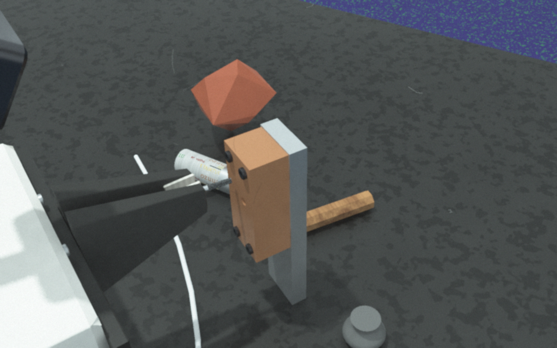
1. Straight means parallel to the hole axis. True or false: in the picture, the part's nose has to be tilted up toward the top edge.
True
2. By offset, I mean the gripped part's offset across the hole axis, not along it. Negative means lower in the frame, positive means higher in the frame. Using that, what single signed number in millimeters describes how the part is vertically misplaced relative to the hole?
+11.4 mm
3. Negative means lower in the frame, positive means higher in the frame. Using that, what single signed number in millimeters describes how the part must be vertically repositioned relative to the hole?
-11.4 mm
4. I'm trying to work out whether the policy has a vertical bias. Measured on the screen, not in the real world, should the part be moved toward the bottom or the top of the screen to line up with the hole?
Bottom
